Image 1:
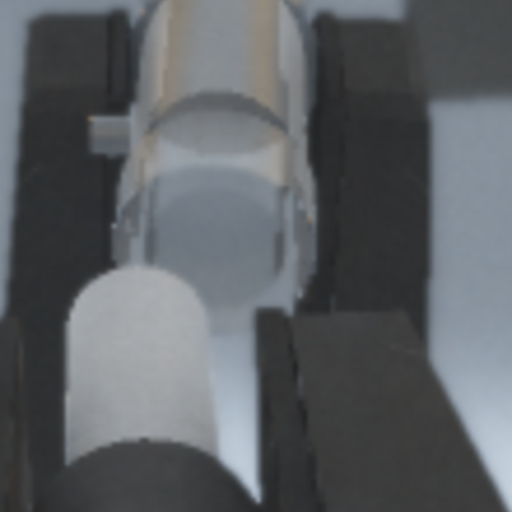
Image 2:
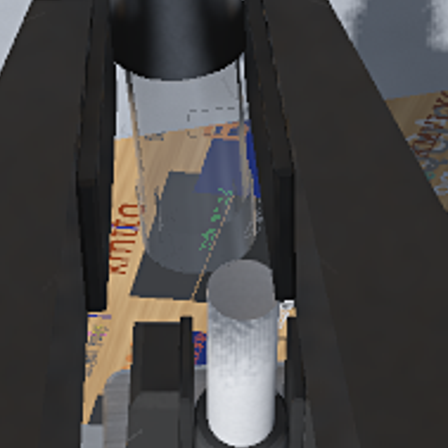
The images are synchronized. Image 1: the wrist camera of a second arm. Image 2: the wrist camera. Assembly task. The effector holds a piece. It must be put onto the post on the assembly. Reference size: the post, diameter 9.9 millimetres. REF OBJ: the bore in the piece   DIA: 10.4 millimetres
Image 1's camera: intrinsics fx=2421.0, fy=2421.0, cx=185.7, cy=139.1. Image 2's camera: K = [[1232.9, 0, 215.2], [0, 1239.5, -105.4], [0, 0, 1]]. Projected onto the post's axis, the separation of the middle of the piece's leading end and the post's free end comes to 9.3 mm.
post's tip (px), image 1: [137, 330]
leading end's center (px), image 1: [214, 250]
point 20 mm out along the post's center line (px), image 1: [133, 220]
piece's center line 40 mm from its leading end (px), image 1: [224, 22]
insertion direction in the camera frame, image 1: [0.04, 0.36, -0.93]
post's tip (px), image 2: [243, 289]
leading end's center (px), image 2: [199, 232]
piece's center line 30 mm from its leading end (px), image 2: [179, 42]
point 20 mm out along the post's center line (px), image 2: [245, 186]
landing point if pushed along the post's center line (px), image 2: [199, 278]
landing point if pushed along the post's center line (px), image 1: [220, 303]
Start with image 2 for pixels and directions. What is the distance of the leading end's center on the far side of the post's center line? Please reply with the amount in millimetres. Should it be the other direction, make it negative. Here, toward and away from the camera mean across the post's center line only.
1.7
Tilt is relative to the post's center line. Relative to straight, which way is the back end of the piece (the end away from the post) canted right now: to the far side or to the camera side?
Far side
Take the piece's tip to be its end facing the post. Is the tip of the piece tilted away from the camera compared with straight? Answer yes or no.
no
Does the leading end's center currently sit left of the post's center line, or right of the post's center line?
left
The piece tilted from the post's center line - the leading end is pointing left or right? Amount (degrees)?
right, 4.1°
